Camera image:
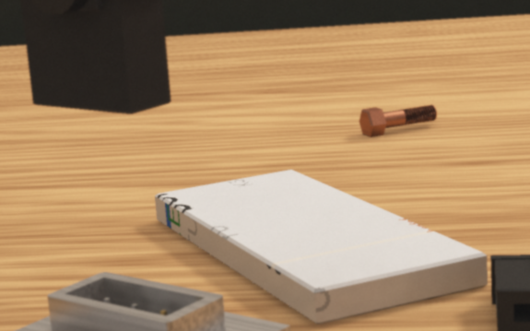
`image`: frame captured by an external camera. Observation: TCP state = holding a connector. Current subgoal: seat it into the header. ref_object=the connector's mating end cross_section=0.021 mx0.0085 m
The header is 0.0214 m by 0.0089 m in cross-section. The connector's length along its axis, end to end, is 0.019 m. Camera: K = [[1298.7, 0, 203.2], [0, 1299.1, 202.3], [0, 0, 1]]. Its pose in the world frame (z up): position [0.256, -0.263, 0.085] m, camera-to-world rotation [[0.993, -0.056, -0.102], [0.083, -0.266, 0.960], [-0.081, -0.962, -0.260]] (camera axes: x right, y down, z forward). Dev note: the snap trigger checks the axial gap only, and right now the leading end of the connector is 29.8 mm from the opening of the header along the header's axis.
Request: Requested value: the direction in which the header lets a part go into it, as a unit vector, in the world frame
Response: [0.00, 0.00, -1.00]
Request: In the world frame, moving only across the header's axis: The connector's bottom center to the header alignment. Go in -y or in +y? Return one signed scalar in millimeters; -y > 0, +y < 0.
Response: 1.7
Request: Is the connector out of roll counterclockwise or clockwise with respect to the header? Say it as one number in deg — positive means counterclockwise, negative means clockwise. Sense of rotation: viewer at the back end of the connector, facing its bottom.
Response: -2
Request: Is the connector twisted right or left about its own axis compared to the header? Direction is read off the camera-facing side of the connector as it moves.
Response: left
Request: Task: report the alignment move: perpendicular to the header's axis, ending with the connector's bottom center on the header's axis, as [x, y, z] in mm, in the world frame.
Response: [2.3, -1.7, 0.0]
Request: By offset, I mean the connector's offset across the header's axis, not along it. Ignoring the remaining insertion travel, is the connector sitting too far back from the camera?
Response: Yes.
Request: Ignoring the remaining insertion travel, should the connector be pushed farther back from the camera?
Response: No.
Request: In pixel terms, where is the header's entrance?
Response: (133, 295)
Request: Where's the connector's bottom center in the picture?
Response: (100, 104)
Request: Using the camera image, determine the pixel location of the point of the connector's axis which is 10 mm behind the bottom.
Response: (94, 37)
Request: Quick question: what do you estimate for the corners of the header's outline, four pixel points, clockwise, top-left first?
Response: (64, 293), (103, 277), (205, 297), (166, 316)
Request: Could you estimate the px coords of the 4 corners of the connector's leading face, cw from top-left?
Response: (33, 105), (73, 94), (171, 103), (130, 115)
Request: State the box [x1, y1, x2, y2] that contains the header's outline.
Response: [64, 277, 205, 316]
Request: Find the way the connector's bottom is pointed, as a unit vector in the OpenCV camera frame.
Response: [0.08, 0.96, 0.26]
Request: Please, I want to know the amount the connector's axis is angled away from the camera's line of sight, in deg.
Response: 80
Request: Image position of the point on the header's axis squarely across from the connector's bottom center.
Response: (114, 105)
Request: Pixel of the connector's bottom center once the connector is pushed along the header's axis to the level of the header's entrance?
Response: (120, 292)
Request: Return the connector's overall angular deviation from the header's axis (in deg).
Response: 0
